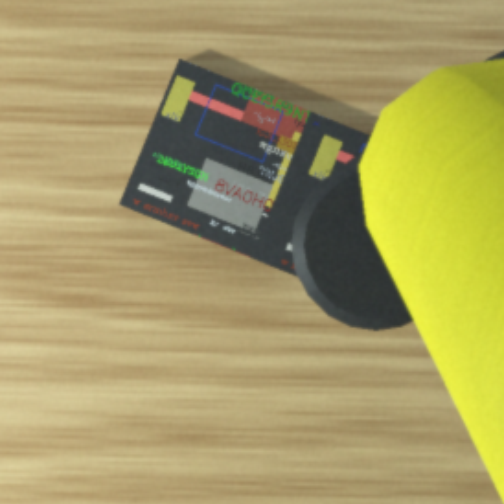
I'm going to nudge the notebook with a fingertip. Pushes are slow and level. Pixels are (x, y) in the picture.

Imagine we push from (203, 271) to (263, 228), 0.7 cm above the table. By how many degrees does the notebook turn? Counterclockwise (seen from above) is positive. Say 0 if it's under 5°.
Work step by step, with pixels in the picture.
In the picture, it goes mostly right.
The center of mass is at (263, 177).
The push's line passes below the center of mass.
Pushing right, below the center of mass, turns it counterclockwise.
Answer: 12
